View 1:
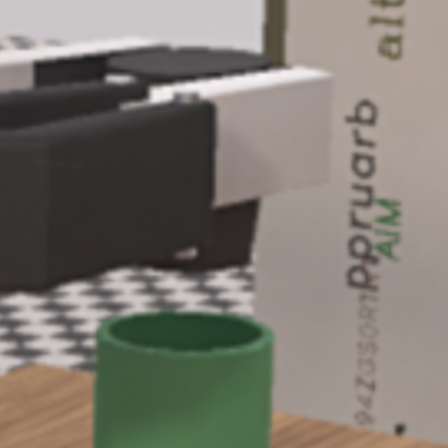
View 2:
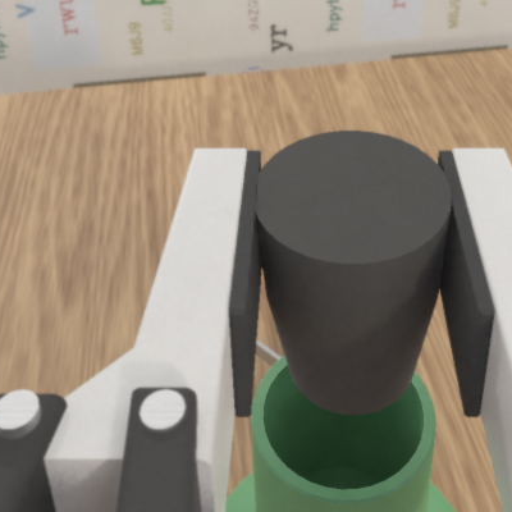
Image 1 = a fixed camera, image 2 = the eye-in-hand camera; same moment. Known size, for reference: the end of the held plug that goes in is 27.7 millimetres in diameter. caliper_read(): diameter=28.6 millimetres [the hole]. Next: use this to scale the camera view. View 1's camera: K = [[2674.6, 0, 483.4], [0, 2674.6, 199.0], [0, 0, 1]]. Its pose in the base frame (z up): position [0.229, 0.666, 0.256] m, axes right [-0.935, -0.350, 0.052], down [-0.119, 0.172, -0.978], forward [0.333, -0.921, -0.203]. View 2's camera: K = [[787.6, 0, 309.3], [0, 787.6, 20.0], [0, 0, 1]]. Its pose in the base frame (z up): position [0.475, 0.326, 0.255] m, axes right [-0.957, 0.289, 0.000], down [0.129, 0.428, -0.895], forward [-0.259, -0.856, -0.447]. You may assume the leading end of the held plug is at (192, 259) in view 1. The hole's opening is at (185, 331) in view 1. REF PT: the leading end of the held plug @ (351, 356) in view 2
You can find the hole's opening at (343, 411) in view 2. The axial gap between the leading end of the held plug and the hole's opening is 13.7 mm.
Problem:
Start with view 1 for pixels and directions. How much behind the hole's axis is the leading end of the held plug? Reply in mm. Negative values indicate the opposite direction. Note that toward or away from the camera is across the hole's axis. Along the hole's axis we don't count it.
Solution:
-0.7

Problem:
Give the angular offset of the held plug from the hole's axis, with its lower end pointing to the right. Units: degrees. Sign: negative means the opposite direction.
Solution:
3

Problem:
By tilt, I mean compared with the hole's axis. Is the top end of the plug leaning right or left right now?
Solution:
Left

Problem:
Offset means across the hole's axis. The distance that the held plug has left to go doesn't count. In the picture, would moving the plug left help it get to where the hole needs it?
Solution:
Yes
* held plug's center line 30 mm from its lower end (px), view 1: (190, 98)
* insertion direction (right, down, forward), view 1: [-0.05, 0.98, 0.20]
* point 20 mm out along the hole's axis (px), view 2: (345, 330)
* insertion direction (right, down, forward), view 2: [0.00, 0.89, 0.45]
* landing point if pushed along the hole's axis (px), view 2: (349, 410)
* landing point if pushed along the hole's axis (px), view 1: (190, 332)
